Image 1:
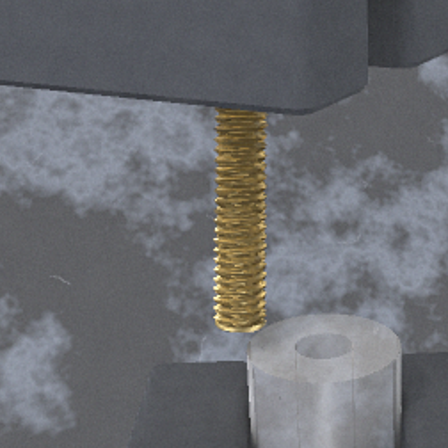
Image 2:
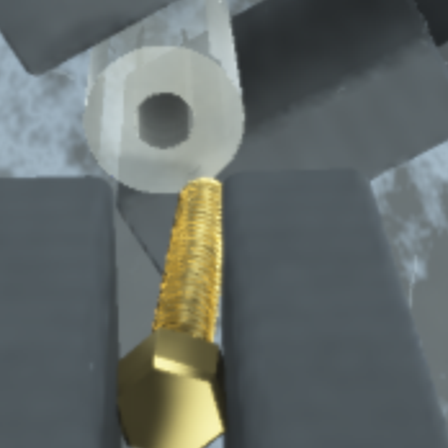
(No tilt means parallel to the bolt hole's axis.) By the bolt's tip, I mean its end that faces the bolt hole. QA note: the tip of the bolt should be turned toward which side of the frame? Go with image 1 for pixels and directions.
Right

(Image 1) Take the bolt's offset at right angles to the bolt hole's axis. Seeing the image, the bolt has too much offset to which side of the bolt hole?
The left

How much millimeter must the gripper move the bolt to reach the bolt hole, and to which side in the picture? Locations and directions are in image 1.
6.3 mm to the right

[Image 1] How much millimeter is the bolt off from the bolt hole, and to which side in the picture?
6.3 mm to the left

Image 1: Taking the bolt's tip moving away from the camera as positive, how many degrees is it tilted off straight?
-6°
